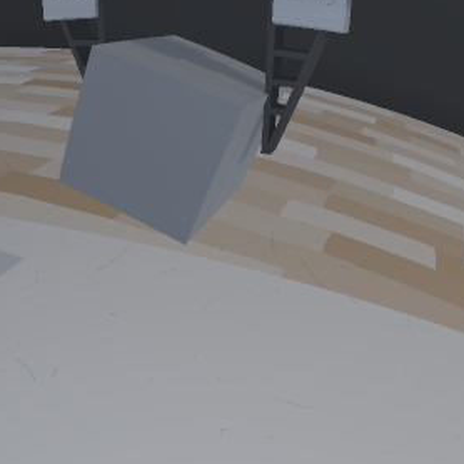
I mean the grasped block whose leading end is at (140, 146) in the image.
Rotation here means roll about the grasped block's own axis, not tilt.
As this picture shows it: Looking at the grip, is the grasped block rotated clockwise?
yes

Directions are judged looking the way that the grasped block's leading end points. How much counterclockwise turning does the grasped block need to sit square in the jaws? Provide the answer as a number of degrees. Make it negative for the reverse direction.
-19

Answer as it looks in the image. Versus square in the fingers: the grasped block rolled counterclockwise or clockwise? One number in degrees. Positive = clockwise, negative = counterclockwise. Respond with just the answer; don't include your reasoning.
19

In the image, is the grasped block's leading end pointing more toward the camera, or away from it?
toward

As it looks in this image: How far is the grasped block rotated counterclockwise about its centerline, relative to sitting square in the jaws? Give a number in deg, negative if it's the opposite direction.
-19
